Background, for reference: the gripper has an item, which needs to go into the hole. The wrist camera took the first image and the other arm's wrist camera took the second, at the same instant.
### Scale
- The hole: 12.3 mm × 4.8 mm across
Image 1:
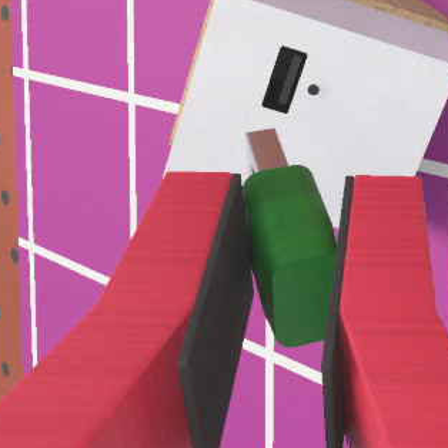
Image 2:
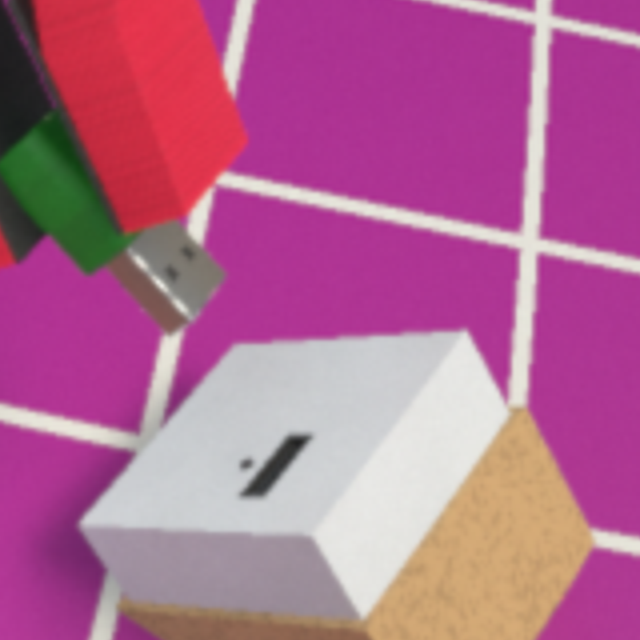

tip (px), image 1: [262, 162]
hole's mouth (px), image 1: [284, 80]
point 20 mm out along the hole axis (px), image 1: [271, 137]
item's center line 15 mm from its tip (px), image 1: [283, 226]
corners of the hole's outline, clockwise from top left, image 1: [281, 45], [308, 53], [287, 114], [260, 106]
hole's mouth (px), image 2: [276, 465]
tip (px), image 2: [199, 306]
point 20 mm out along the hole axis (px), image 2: [202, 342]
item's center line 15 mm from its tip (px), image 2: [116, 216]
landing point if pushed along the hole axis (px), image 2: [287, 453]
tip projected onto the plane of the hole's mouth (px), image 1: [279, 91]
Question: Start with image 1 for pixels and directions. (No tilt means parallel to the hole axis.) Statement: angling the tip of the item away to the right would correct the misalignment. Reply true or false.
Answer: true
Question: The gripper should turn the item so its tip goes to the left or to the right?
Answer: So the tip goes to the right.
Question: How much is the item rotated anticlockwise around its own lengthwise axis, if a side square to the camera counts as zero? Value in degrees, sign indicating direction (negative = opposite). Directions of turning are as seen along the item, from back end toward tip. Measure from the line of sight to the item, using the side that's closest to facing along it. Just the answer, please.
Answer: -11.3
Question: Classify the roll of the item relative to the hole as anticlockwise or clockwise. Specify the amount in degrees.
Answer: 19.3° anticlockwise
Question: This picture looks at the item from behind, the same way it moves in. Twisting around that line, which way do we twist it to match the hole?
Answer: Clockwise.
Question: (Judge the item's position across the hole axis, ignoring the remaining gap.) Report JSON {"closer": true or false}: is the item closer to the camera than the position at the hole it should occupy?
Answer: {"closer": false}
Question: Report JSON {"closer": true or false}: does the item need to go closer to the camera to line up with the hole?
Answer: {"closer": true}
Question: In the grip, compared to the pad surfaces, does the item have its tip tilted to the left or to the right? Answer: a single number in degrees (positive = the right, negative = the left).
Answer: -19.9
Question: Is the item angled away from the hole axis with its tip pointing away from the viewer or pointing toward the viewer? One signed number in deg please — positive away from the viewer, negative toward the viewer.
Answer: -2.1
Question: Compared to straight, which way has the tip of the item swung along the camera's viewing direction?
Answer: Toward the camera
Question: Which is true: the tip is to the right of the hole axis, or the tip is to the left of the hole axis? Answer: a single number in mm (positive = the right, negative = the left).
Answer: -0.4
